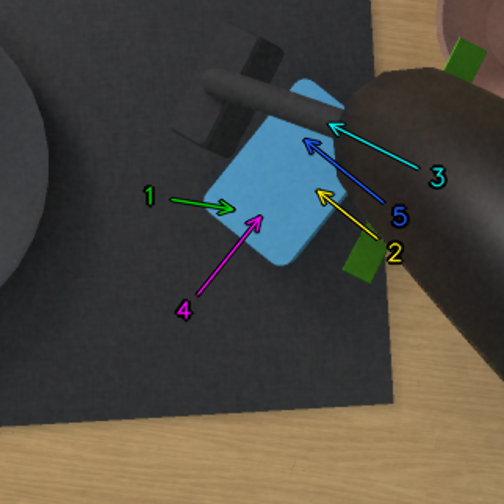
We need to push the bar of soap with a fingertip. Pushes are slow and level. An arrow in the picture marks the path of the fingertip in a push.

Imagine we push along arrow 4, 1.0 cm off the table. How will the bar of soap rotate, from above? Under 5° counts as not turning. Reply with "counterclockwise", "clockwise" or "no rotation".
no rotation

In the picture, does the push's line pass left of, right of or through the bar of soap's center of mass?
Through it

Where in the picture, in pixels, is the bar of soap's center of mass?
[295, 172]

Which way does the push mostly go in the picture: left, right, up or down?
up

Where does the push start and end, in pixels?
From [198, 294] to [259, 217]
